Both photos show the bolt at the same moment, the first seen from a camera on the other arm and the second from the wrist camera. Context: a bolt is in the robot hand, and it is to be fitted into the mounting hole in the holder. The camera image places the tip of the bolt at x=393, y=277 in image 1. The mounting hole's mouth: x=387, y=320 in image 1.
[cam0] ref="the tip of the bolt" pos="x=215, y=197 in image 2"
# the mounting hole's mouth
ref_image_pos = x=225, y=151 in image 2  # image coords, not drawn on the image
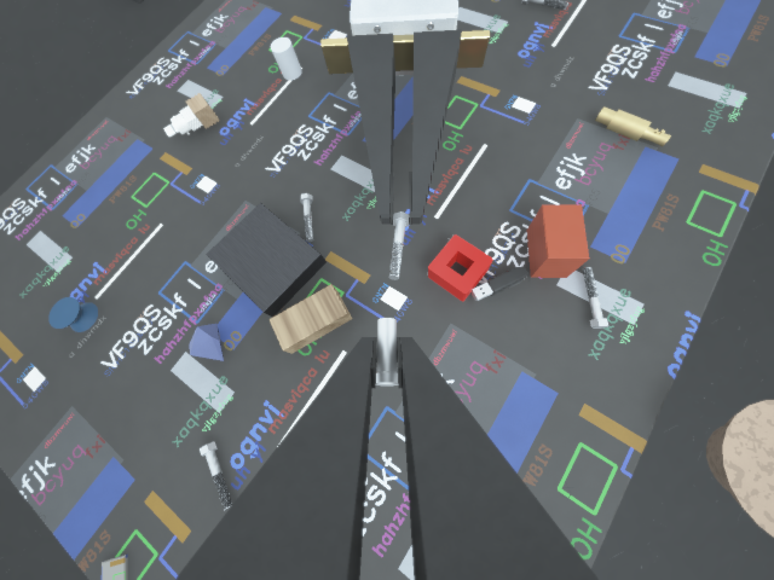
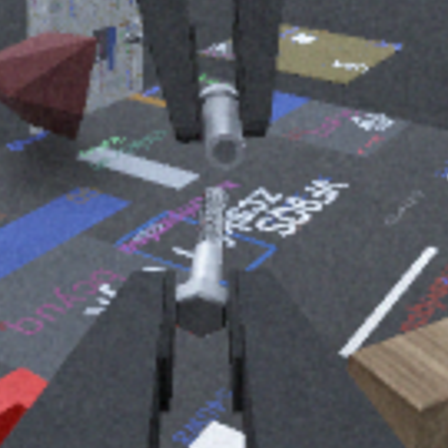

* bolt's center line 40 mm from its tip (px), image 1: x=401, y=218
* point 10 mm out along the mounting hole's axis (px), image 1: x=387, y=302
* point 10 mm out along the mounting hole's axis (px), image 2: x=228, y=169
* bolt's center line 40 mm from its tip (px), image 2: x=200, y=312
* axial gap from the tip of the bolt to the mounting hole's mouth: 2.4 cm
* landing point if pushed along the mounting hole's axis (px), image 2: x=210, y=153
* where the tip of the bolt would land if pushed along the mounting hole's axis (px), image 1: x=394, y=320

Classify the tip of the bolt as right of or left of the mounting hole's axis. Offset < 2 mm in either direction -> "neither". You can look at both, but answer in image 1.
right

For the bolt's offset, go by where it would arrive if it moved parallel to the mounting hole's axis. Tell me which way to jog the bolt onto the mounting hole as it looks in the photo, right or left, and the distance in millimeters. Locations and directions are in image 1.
Left, 4 millimeters

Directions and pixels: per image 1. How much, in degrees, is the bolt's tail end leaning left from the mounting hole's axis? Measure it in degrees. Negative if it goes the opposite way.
-7

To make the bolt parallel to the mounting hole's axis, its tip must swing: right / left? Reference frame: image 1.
right
